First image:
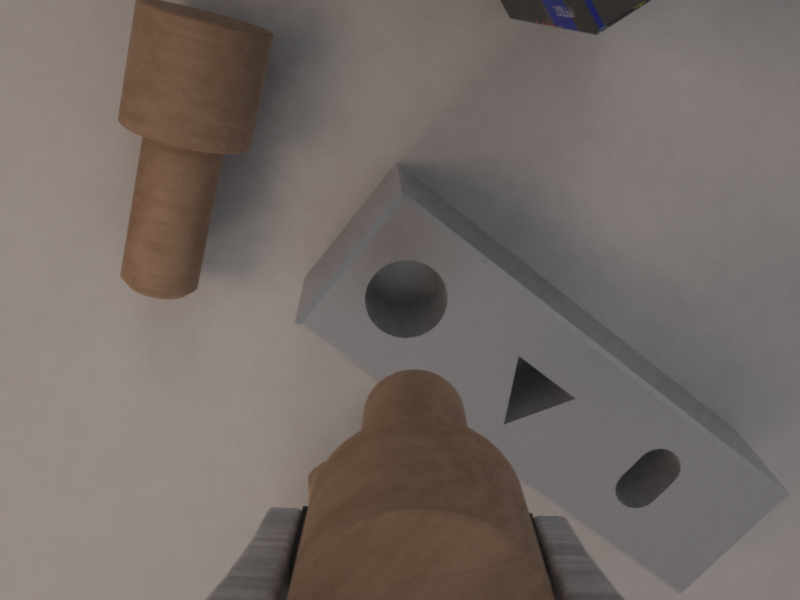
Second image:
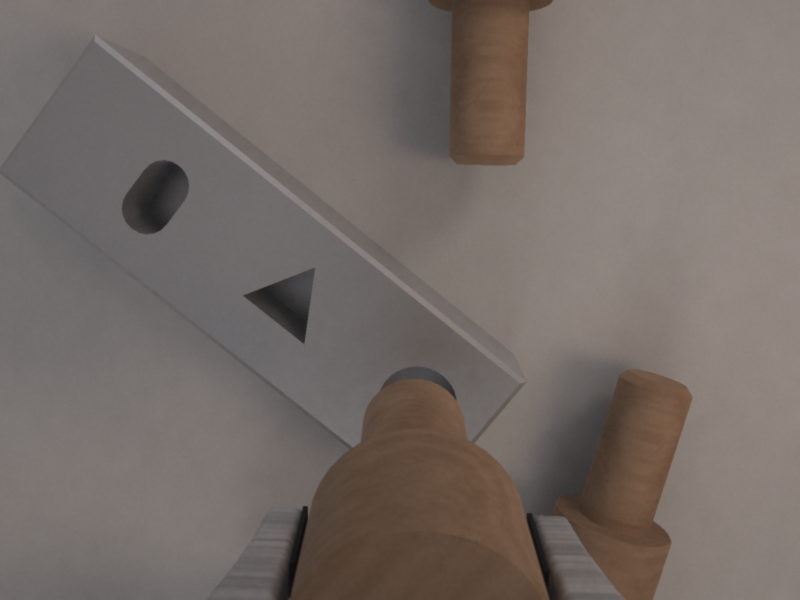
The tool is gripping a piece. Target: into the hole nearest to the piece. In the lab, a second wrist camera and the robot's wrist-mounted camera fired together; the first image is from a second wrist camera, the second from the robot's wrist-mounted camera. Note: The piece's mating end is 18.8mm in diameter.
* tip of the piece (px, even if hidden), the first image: (413, 413)
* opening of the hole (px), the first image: (406, 299)
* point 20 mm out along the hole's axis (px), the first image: (410, 332)
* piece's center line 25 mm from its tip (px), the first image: (415, 472)
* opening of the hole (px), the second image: (417, 405)
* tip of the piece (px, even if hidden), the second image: (413, 422)
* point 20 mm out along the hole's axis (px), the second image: (414, 429)
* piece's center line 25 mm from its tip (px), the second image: (415, 482)
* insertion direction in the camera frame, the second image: [0.04, -0.13, 0.99]
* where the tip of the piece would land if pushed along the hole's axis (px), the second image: (418, 374)
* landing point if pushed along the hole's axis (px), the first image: (404, 329)
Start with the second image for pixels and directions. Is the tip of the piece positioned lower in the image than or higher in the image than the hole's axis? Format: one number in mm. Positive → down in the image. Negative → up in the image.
-7.5
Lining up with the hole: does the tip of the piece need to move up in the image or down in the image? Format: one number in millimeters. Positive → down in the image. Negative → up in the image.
7.5
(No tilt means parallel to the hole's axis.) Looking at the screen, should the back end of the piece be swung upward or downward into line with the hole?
upward
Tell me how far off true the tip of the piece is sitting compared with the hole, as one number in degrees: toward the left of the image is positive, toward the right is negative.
2°
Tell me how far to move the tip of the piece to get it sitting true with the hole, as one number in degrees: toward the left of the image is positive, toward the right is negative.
-2°
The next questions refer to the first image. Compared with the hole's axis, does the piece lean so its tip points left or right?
right
